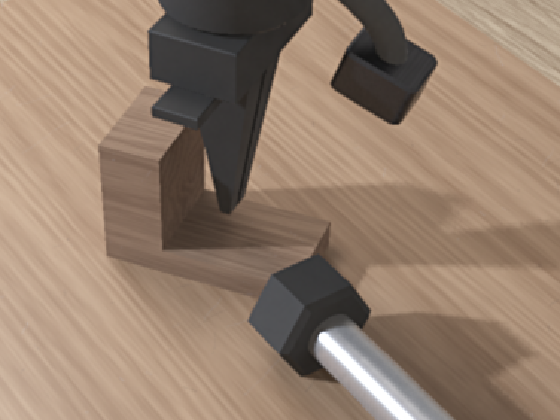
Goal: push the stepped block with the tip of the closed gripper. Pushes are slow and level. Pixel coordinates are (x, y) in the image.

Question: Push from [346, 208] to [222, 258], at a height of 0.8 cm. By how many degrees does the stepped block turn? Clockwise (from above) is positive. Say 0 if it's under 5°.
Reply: 51
